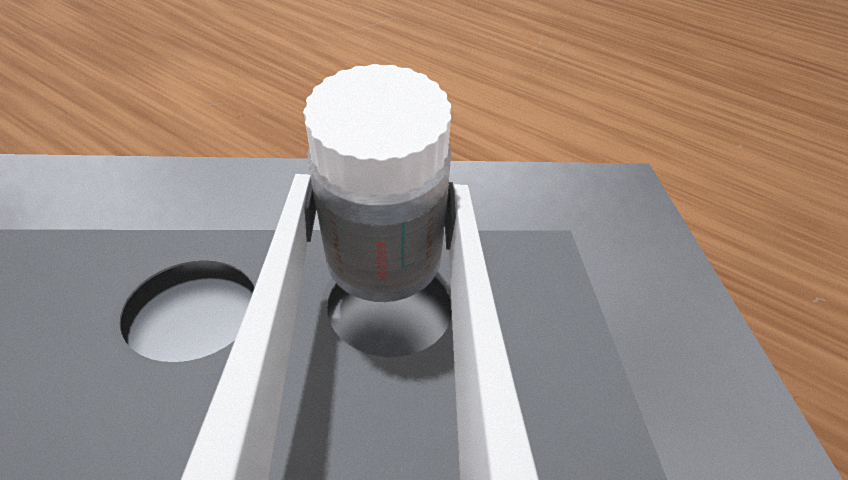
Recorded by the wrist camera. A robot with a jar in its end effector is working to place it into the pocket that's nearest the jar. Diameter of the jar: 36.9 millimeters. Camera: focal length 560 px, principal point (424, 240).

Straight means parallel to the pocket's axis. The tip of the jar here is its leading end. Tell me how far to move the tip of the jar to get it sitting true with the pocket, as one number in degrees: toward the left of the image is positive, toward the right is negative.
2.4°
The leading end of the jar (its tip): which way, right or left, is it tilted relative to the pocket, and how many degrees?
Right, 2.4°
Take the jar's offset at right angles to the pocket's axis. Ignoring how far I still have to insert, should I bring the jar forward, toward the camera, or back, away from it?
I should bring it forward.
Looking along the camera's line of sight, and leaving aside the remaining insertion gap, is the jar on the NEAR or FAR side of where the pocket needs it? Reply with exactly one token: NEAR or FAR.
FAR
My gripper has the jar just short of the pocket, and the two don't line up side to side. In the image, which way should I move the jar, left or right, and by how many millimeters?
Right, 2.6 mm
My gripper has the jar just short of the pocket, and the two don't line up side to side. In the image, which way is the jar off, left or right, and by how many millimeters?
Left, 2.6 mm
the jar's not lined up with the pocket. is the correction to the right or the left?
to the right
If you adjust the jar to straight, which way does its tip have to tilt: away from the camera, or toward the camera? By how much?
Toward the camera, 8.5 degrees
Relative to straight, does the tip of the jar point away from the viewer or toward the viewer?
away
